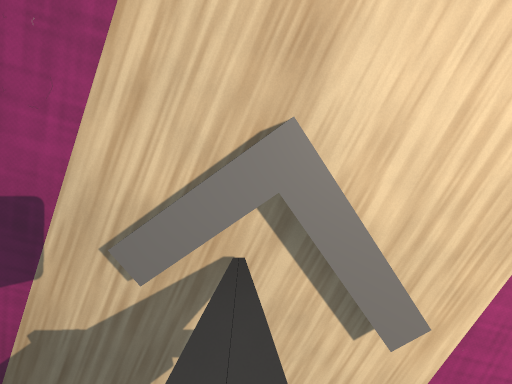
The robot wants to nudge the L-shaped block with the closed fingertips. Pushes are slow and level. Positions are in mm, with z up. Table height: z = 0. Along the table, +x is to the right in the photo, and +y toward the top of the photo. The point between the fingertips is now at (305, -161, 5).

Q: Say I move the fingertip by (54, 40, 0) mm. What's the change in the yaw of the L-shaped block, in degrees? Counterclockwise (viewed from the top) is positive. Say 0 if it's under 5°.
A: 0

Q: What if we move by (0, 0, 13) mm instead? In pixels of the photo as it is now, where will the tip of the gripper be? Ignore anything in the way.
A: (237, 274)
